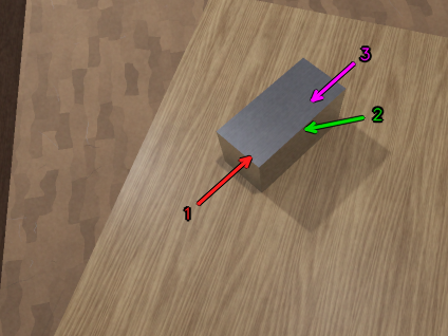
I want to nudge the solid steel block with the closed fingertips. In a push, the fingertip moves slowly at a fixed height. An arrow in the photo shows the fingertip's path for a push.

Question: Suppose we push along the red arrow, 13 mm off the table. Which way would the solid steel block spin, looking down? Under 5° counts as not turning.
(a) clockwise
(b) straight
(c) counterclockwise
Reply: b
